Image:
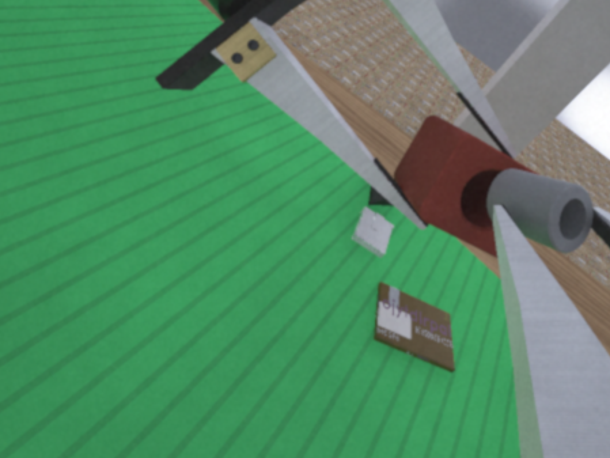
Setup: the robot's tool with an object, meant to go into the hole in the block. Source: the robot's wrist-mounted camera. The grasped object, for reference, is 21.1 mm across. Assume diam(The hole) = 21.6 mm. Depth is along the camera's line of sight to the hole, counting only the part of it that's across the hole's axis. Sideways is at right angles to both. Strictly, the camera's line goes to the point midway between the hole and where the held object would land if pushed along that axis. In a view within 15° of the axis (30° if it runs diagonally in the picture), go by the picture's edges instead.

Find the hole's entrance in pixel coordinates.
(489, 200)
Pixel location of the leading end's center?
(509, 198)
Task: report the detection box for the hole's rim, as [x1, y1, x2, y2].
[461, 171, 516, 228]
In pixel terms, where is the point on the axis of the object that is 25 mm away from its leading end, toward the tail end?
(570, 218)
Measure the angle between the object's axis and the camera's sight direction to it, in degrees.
48 degrees
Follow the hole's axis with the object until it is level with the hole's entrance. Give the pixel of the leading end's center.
(504, 194)
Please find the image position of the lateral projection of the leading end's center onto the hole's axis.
(493, 203)
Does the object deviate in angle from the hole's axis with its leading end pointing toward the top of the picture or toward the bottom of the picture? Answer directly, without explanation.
down
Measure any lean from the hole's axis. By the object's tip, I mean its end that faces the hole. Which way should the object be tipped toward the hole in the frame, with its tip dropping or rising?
rising
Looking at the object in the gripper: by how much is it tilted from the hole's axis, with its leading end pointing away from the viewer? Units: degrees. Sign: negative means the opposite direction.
-11
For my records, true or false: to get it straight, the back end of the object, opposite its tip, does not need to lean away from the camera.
True
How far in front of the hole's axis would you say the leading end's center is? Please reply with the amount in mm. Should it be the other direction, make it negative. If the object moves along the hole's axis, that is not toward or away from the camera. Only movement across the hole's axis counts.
-4
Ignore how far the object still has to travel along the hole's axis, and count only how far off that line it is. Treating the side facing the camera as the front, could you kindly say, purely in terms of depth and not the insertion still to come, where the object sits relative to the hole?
Behind it
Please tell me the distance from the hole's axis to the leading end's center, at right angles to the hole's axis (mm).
6 mm
